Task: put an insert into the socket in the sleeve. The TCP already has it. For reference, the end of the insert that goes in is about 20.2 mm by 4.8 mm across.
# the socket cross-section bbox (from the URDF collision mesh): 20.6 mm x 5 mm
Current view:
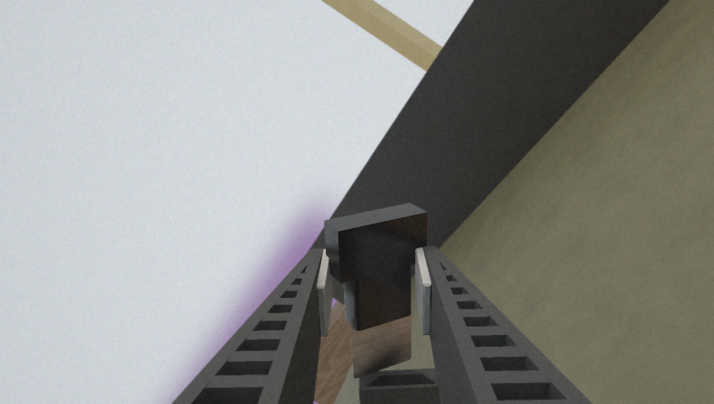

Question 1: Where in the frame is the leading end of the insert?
(379, 365)

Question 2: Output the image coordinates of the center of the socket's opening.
(400, 378)

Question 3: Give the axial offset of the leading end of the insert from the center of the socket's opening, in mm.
1.6 mm

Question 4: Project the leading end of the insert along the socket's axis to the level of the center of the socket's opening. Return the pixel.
(379, 369)

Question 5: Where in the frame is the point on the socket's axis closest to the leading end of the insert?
(400, 374)

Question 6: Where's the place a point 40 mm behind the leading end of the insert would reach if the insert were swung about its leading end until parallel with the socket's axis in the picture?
(372, 246)

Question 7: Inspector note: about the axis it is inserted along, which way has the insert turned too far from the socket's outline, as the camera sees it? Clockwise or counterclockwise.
counterclockwise

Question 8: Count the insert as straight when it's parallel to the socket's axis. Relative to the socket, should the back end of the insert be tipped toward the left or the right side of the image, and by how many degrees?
Toward the left side, 2 degrees

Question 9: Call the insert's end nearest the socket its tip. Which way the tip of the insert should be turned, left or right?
It should be turned to the right.

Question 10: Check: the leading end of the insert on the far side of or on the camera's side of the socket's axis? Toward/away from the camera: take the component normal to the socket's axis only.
Far side

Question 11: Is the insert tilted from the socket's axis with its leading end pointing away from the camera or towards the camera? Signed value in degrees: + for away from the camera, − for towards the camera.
1
